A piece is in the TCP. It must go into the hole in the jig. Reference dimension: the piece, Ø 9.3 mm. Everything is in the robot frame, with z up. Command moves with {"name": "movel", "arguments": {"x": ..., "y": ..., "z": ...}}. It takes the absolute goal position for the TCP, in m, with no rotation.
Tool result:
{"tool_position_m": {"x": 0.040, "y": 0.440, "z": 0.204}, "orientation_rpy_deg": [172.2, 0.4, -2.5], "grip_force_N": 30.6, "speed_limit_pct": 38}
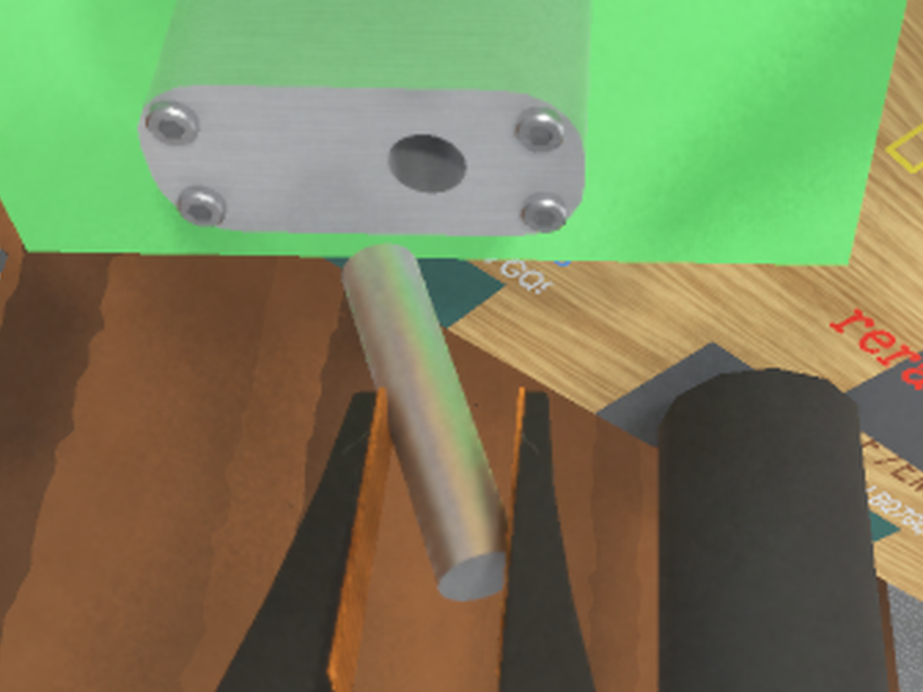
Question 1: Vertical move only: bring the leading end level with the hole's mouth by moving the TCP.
{"name": "movel", "arguments": {"x": 0.040, "y": 0.440, "z": 0.185}}
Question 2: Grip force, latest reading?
30.6 N
